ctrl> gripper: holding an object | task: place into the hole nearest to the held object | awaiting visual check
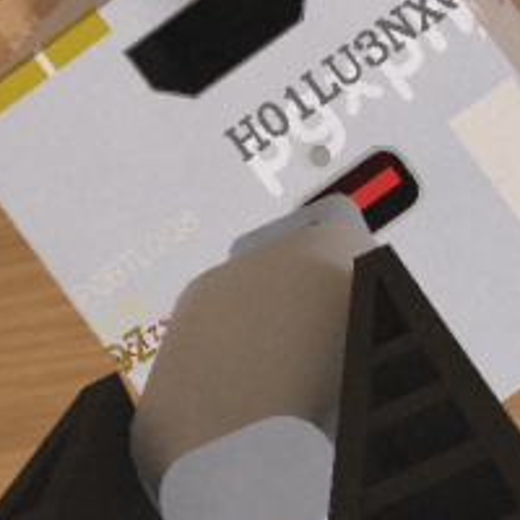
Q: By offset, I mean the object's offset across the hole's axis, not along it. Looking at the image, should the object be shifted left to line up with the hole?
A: No

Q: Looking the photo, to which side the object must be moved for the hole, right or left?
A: Right

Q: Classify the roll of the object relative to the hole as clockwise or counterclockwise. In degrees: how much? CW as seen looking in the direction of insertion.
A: 11° clockwise

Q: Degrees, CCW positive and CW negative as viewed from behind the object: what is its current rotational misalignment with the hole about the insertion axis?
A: -11°

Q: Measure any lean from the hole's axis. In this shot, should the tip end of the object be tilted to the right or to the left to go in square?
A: It should be tilted to the left.

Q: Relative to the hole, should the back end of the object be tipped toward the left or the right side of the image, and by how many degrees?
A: Toward the right side, 2 degrees

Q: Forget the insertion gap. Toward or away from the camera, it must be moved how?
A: Away from the camera
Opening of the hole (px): x=357, y=205
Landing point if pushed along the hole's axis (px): x=315, y=152
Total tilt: 2°
